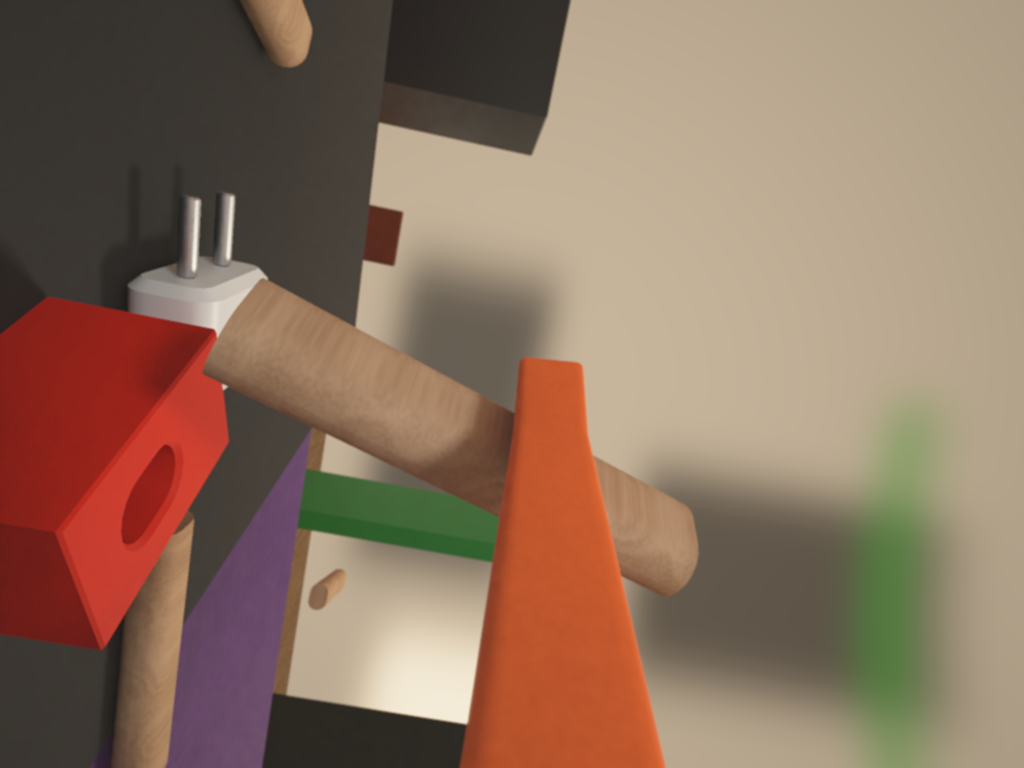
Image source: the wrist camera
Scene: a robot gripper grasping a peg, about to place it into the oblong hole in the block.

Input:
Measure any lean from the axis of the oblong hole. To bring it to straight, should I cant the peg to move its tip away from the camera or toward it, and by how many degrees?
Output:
Tip away from the camera, 15°
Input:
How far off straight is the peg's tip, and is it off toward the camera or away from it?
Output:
15°, toward the camera
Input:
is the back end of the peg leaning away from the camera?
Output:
yes
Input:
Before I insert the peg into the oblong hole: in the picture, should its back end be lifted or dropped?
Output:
Lifted
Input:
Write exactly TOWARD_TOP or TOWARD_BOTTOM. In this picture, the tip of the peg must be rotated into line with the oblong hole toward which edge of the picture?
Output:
TOWARD_BOTTOM
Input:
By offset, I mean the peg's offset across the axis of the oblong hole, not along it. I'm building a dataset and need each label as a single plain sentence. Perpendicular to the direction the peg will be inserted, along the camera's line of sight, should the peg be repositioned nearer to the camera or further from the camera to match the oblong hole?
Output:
It should be repositioned further from the camera.
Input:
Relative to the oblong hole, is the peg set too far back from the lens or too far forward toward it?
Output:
Too far forward toward the lens, 22 mm.
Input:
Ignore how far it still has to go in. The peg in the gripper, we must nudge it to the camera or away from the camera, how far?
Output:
Away from the camera, 22 mm.
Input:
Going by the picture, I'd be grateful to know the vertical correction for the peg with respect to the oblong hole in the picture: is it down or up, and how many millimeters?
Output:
Down, 28 mm
